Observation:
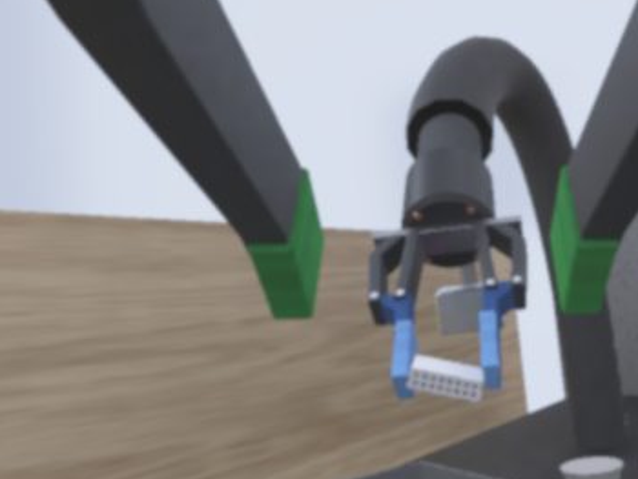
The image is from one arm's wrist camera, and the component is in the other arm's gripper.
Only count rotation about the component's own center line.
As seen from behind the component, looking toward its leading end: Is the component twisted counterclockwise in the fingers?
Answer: yes
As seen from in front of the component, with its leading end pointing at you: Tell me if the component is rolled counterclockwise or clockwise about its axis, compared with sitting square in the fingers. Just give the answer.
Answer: clockwise
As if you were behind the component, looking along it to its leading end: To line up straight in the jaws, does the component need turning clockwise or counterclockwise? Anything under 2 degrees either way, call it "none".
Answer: clockwise
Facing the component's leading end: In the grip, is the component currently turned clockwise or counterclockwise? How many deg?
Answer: 18 degrees clockwise
